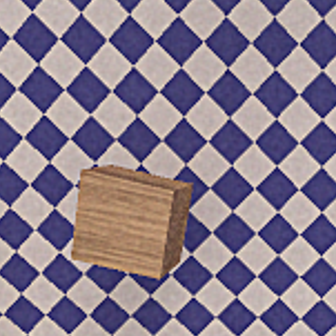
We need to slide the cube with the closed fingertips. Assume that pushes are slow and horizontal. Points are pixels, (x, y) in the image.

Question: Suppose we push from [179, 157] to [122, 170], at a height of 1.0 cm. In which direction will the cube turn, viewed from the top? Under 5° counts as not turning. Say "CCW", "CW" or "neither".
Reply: CCW

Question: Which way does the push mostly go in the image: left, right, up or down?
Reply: left
